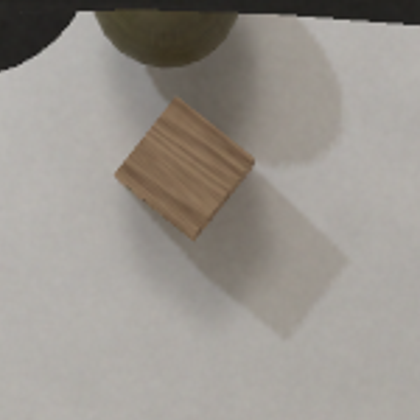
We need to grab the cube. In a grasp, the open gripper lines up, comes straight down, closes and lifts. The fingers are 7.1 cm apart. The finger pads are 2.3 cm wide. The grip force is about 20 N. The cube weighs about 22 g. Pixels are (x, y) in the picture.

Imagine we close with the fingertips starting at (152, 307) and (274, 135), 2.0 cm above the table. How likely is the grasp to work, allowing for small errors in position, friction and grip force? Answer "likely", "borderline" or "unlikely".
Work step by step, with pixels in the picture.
Way in: clear.
The fingers overlap it by 1.3 cm from their tips.
Width at the pads: 3.3 cm
Once gripped, the pads press on it head-on.
Weight: about 22 g
Center of mass: (185, 170), 1.4 cm horizontally from the middle of where it's gripped
The pads can hold that.
Answer: likely
